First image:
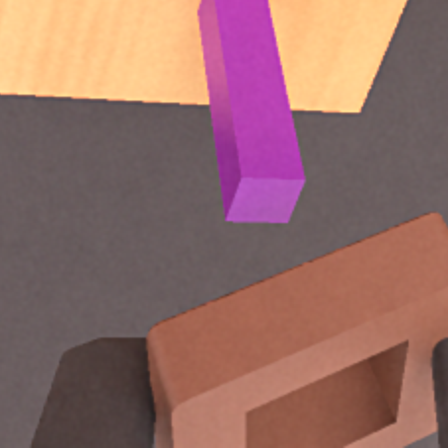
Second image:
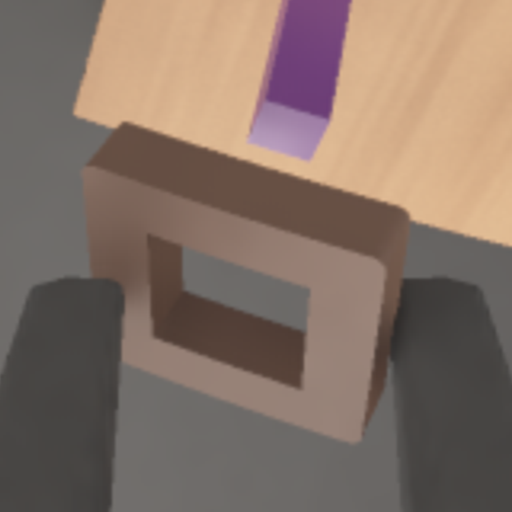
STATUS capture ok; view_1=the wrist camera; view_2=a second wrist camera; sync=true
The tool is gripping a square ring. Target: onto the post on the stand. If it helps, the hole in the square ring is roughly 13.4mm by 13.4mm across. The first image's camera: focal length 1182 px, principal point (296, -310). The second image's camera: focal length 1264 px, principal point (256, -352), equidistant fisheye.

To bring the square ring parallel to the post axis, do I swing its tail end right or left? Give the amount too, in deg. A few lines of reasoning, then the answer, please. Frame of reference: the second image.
Leading end at (256, 265)
10 mm back along its center line: (204, 350)
If it were straight, that would be at (234, 363)
The difference has a component of 32.2 px left
At about 13.17 px/mm, that's 32.2 / 13.17 = 2.4 mm
Its tail end leans asin(2.4 / 10) = 14° that way, so its leading end points right
=> 14 degrees right
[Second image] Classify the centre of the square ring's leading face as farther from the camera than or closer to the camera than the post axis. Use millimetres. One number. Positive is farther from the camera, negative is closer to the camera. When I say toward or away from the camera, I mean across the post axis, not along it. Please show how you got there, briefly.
The second image: leading end at (256, 265), post at (288, 131)
The first image: leading end at (295, 344), post at (265, 200)
Let g be the gap along the axis, d the offset away from the second image's camera, and s the offset to the right in the second image
s ≈ -0.2 mm
In the second image it looks 11.5 mm out along the axis: 0.73 g + 0.68 d = 11.5
In the first image it looks 11.0 mm out along the axis: 0.81 g - 0.57 d - 0.13 s = 11.0
Solving: g = 14.5 mm, d = 1.3 mm
=> +1.3
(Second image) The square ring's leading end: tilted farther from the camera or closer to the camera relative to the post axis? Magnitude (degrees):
2 degrees farther
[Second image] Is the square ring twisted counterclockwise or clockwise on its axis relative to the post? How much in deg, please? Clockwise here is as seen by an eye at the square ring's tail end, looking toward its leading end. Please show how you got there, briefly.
Across its leading end, its midline runs from (124, 219) to (398, 309)
Matched to the post, that would run from (127, 194) to (389, 332)
So it's rolled about 16° counterclockwise
=> 16 degrees counterclockwise
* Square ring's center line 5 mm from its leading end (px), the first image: (320, 405)
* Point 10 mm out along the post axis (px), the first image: (282, 303)
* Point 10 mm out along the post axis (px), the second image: (269, 215)
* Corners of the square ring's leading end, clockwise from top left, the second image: (118, 115), (413, 206), (384, 394), (129, 307)
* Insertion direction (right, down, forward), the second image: [0.17, -0.41, 0.89]
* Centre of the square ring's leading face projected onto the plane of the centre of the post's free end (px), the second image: (283, 141)
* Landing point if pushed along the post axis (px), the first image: (268, 191)
